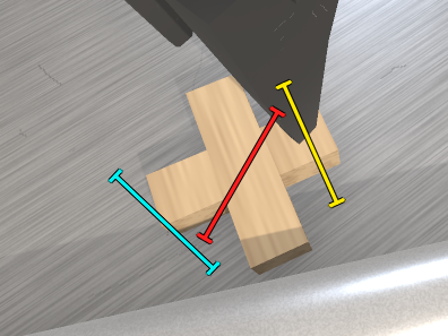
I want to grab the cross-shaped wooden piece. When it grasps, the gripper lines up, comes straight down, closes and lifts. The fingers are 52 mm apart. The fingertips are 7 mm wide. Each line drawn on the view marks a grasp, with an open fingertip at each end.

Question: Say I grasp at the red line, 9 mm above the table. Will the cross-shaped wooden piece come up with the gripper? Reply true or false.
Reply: true
